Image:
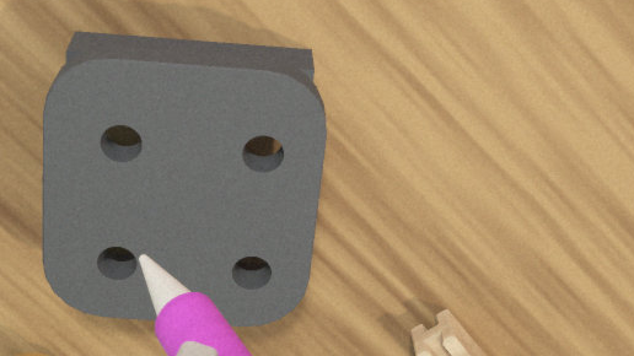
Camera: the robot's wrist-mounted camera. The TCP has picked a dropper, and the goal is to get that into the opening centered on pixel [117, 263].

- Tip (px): [143, 258]
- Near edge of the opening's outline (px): [120, 246]
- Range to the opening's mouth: 23.0 cm
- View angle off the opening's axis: 35°
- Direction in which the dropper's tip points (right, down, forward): [-0.43, -0.33, 0.84]
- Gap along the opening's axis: 37.6 mm
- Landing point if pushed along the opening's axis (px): [162, 157]
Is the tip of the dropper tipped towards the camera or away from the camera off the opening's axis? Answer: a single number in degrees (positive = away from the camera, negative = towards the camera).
7
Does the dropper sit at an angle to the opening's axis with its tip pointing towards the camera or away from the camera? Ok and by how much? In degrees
Away, 7°
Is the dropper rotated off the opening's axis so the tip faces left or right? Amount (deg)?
Left, 25°
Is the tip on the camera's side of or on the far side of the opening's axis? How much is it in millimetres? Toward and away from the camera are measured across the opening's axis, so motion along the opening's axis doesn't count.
Camera's side, 28.6 mm
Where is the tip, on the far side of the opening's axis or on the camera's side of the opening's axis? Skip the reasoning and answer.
Camera's side
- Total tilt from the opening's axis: 26°
